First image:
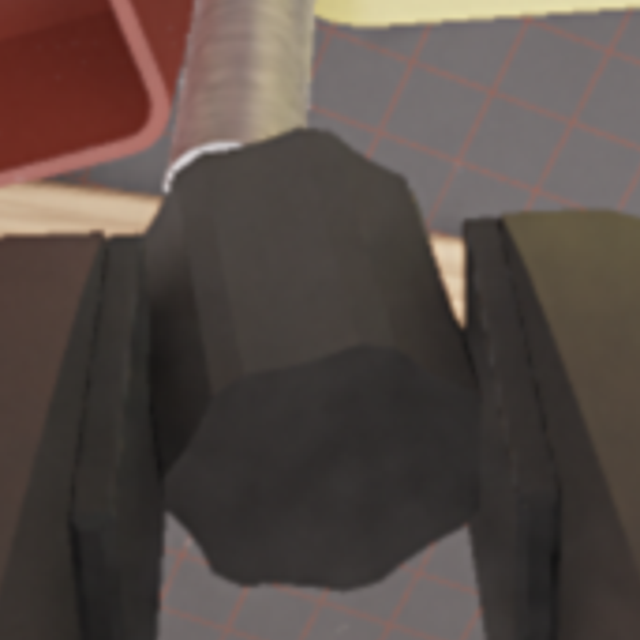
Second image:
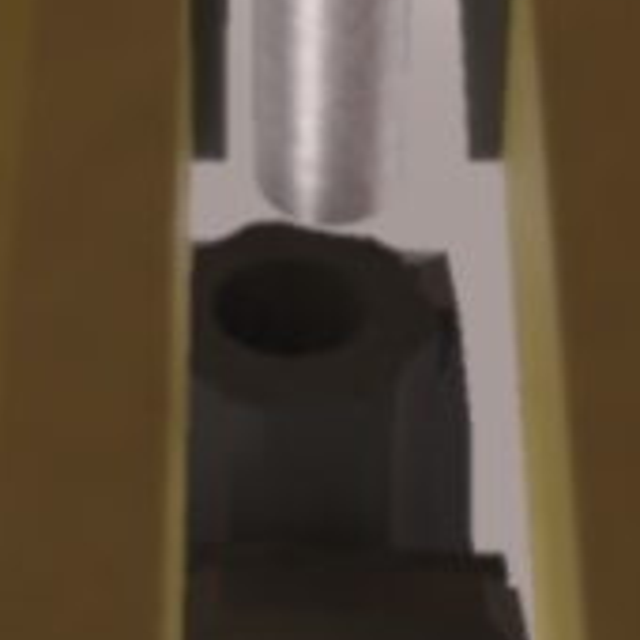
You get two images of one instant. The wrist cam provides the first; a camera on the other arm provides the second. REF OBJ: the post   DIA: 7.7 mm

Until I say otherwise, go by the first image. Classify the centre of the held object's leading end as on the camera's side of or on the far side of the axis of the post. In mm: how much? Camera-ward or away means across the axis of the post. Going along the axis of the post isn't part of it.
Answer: 2.7 mm to the camera's side
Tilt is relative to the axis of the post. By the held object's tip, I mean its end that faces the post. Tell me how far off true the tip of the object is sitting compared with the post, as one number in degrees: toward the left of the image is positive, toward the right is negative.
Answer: 11°
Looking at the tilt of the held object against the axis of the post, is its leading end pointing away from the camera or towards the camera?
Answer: Away
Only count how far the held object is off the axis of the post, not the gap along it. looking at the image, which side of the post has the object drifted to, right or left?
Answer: right
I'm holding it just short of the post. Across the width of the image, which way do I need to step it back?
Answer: To the left.
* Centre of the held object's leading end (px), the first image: (277, 245)
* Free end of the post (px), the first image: (232, 197)
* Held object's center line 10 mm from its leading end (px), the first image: (308, 373)
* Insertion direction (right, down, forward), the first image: [0.03, -0.59, 0.81]
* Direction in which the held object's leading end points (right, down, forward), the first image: [-0.17, -0.54, 0.82]
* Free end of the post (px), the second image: (329, 168)
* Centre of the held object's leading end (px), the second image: (290, 307)
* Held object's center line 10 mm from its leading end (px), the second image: (286, 462)
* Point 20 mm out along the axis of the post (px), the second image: (326, 423)
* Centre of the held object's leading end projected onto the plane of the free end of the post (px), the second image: (290, 216)
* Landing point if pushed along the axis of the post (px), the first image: (284, 164)
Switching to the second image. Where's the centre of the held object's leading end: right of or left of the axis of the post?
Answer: Left
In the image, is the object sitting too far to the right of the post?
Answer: No
